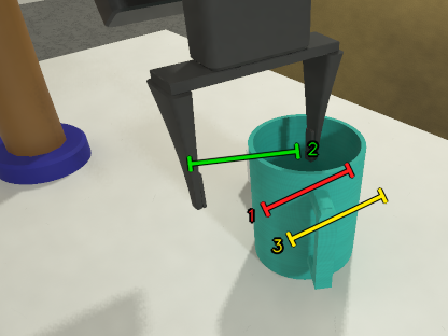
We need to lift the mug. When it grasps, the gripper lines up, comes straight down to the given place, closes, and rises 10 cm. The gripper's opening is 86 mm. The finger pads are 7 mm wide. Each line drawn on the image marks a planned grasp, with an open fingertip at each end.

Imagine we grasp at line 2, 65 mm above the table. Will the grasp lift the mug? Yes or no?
No
